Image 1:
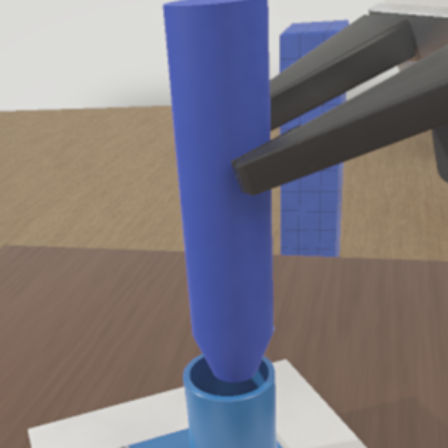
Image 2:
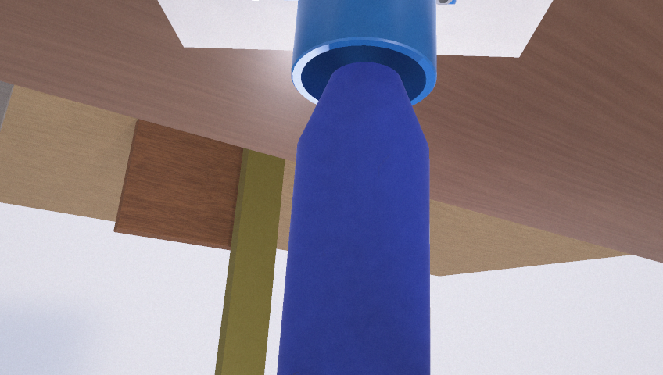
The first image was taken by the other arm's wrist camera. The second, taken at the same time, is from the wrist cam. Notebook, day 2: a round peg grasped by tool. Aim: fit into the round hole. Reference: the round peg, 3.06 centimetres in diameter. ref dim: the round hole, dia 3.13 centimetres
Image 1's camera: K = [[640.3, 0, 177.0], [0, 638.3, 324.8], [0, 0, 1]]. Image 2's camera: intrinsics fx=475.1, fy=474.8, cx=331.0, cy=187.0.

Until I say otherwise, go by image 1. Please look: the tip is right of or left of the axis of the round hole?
Right
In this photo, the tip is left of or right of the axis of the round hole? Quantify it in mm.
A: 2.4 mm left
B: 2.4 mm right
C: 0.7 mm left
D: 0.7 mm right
B
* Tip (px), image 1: (234, 369)
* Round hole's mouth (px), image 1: (229, 372)
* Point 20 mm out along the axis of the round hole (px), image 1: (226, 328)
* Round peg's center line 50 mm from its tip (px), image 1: (228, 252)
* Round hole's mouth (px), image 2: (362, 82)
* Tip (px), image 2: (365, 81)
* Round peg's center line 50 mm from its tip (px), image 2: (356, 288)
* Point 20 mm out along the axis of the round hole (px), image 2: (359, 156)
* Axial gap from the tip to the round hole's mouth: 1.2 mm
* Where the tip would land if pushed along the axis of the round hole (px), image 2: (365, 77)
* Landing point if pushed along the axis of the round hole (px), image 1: (235, 371)
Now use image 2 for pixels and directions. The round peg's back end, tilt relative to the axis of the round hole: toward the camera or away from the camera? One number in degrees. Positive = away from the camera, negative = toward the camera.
0
